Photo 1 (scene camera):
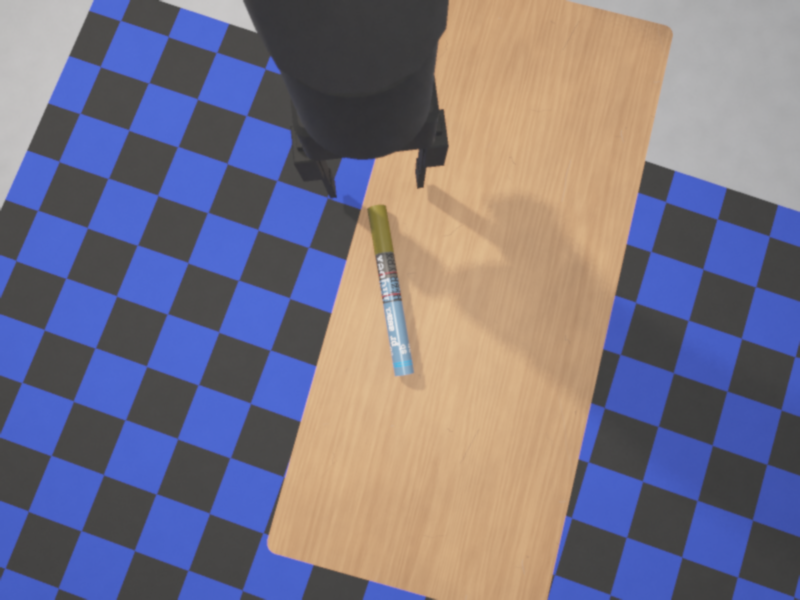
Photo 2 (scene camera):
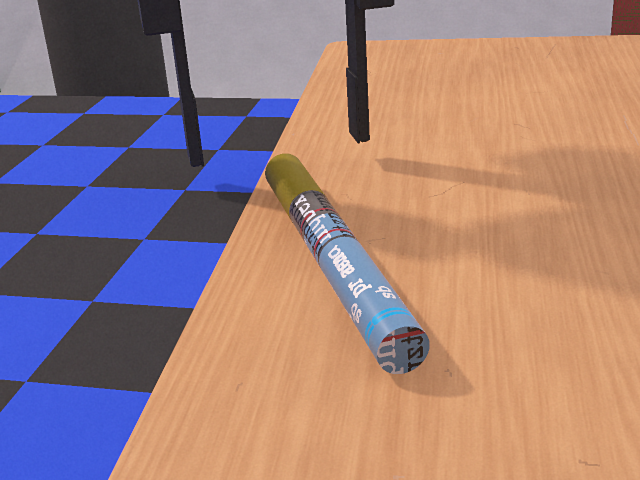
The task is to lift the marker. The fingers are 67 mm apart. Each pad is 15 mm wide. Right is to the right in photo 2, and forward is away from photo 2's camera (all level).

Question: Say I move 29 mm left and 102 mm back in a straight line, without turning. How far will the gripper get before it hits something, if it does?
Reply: About 54 mm
